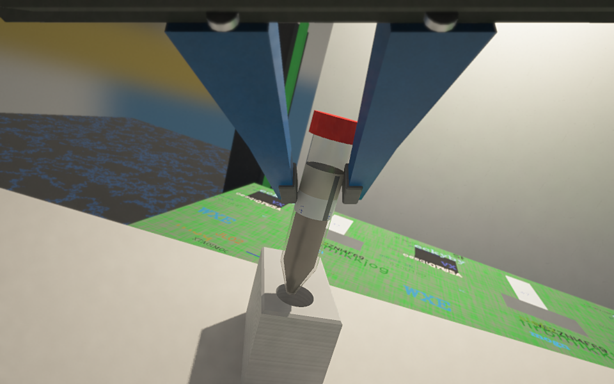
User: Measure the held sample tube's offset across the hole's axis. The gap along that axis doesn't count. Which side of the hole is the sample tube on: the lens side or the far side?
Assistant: the lens side

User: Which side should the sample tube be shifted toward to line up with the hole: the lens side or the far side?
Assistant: the far side

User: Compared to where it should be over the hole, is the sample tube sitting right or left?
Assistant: left

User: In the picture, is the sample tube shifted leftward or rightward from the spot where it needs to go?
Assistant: It's shifted leftward.
